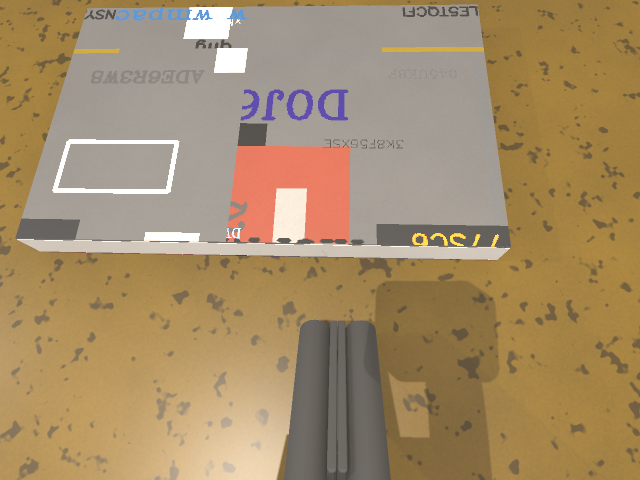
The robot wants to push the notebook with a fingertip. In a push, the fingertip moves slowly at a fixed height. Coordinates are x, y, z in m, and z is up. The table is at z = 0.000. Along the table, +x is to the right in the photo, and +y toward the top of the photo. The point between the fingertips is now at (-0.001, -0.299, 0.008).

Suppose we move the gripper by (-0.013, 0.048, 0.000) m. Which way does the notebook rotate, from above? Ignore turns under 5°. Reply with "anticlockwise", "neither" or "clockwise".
neither

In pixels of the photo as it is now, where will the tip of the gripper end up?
(294, 187)

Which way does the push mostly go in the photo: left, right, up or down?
up

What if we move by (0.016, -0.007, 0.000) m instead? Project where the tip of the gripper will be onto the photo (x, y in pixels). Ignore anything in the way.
(399, 367)

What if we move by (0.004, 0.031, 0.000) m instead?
(348, 234)

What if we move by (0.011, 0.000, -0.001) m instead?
(377, 341)

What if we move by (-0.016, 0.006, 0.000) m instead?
(280, 318)
